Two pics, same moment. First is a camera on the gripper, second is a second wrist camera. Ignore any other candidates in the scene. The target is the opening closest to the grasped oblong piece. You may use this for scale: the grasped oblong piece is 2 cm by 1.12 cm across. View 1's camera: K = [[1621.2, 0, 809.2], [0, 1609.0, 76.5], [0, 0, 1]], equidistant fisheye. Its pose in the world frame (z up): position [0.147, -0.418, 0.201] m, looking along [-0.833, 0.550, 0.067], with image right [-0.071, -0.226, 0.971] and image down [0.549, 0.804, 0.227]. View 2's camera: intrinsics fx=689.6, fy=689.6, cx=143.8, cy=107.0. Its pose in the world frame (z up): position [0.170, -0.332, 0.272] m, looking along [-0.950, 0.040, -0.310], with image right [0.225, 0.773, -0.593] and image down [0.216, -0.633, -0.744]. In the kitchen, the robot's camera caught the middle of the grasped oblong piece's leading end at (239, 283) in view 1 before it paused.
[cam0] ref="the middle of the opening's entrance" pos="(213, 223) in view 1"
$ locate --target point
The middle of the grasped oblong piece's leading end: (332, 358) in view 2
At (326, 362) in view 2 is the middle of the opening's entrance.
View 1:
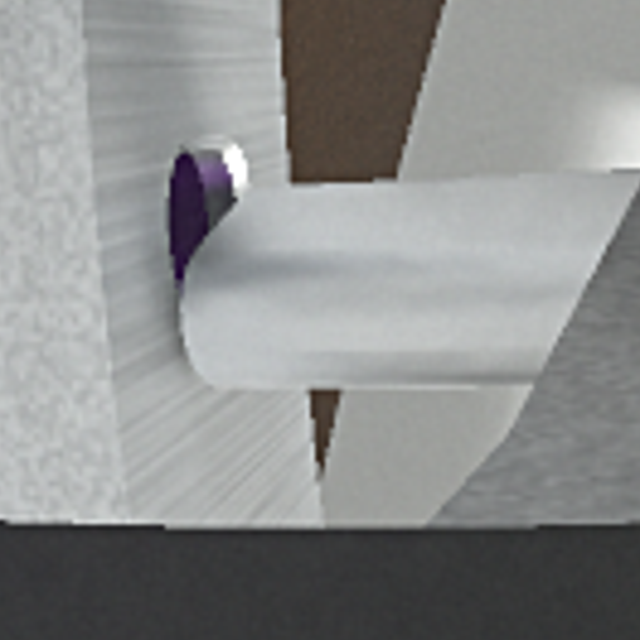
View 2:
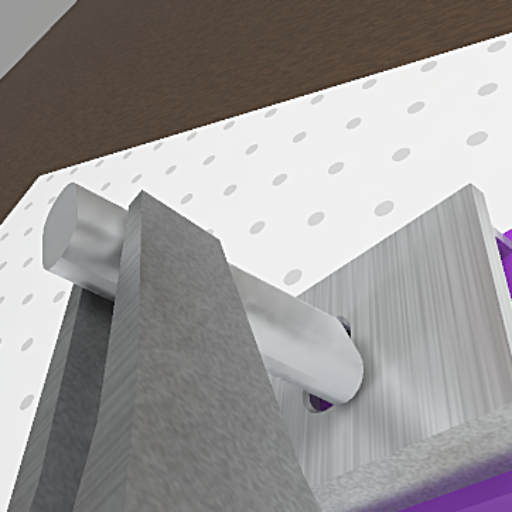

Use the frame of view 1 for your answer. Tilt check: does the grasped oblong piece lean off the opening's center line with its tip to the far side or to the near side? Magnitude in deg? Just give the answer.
11 degrees to the far side
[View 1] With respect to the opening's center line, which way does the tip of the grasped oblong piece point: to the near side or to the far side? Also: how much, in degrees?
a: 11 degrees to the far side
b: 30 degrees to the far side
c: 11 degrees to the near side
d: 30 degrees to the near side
a
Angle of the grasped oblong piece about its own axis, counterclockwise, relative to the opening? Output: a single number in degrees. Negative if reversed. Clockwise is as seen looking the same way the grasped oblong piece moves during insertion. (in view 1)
+21
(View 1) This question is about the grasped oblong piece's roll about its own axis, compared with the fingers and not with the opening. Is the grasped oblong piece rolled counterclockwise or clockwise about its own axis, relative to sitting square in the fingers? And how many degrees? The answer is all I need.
5 degrees counterclockwise
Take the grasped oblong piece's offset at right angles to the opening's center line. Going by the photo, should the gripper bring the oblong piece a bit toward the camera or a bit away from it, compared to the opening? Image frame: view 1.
A bit away from the camera, 2.5 mm.
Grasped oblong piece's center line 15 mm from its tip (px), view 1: (416, 279)
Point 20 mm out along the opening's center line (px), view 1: (457, 210)
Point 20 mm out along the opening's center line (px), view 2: (252, 309)
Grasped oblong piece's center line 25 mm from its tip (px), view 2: (234, 310)
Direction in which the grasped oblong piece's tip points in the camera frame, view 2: [0.82, 0.48, 0.31]
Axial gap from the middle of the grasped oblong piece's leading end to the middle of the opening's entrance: 2.7 mm
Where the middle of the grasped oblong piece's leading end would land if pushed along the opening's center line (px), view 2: (342, 365)
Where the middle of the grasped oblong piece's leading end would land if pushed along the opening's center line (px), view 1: (207, 285)
